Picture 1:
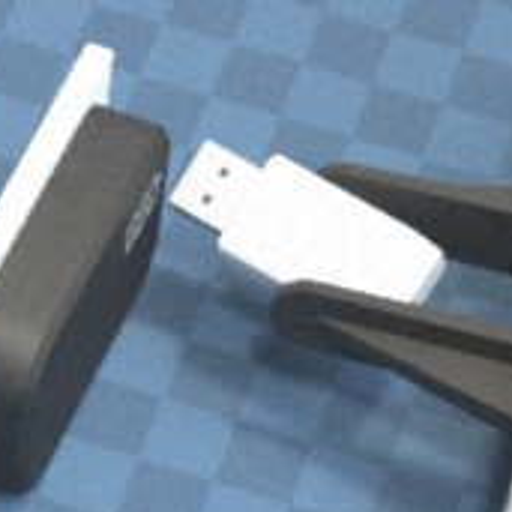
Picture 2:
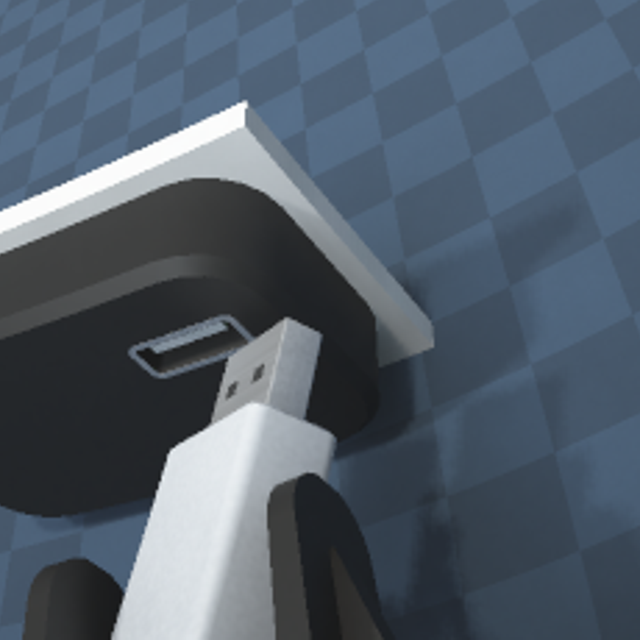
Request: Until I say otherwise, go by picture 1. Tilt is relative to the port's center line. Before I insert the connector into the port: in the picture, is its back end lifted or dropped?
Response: Dropped
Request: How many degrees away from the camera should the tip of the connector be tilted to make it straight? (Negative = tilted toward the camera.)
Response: -7.2°
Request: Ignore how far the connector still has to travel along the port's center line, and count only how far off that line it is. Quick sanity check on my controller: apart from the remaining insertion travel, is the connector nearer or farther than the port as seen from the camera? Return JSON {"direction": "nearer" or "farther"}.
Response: {"direction": "farther"}
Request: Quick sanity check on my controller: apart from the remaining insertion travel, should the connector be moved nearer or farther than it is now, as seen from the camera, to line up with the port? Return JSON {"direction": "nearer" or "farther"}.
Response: {"direction": "nearer"}
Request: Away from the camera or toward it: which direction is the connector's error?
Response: Away from the camera.
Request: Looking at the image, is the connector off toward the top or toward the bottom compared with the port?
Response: It's off toward the top of the image.
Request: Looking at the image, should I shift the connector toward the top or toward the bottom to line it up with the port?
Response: Shift it toward the bottom of the image.
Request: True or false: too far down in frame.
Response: False
